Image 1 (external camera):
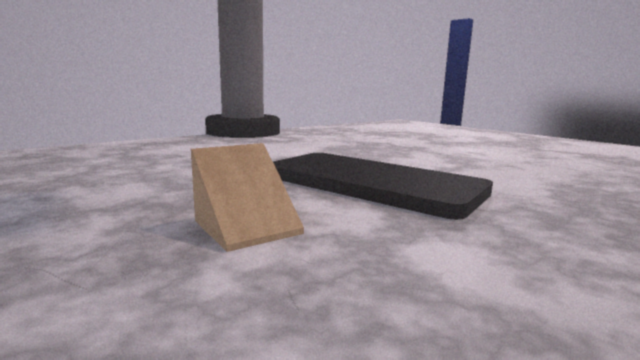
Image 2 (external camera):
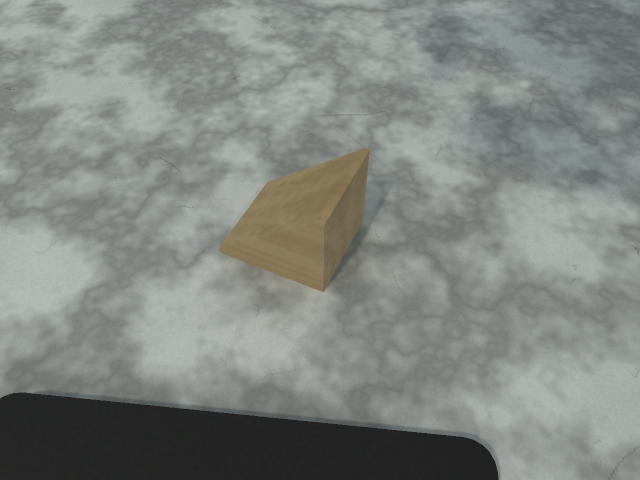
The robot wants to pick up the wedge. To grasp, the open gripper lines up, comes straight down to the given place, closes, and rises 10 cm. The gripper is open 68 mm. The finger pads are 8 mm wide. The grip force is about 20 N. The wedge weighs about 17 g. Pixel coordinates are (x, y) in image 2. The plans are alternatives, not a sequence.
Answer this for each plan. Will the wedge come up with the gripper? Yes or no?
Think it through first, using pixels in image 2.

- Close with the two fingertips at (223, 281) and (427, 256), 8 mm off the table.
Way in: clear.
The fingers overlap it by 26 mm from their tips.
They meet a corner or a slope.
That's too steep for friction to hold.
Answer: No

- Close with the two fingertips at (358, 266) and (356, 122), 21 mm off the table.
Way in: clear.
The fingers overlap it by 14 mm from their tips.
They meet a corner or a slope.
That's too steep for friction to hold.
Answer: No
